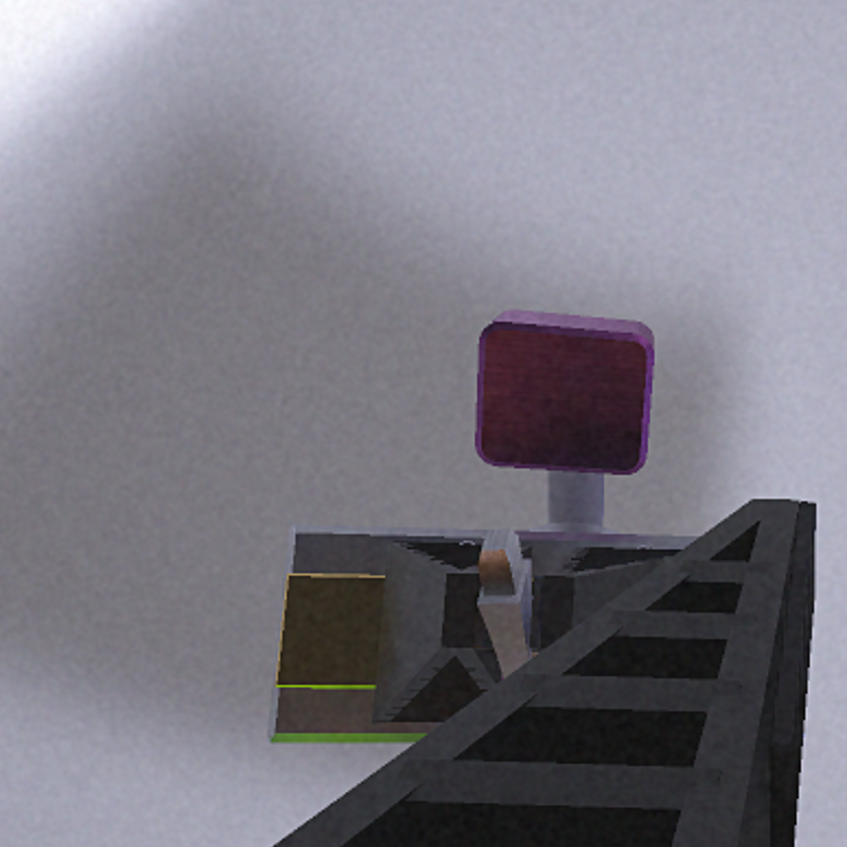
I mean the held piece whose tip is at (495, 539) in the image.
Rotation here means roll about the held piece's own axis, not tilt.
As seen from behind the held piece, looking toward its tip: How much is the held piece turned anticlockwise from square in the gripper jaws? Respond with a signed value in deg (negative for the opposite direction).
2
